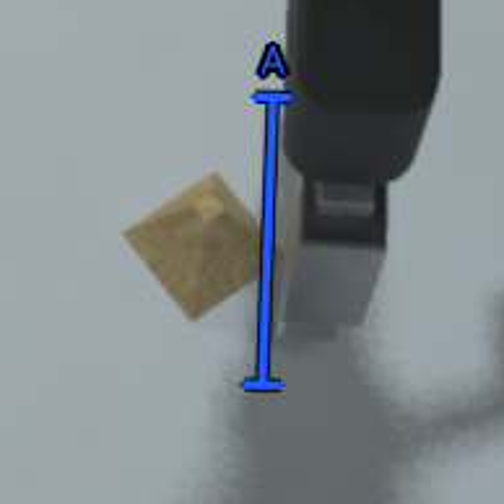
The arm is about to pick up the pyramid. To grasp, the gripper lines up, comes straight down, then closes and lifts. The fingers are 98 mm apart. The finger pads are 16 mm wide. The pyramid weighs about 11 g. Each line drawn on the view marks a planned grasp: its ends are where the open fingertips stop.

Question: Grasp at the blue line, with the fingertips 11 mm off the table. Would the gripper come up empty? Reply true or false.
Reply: true
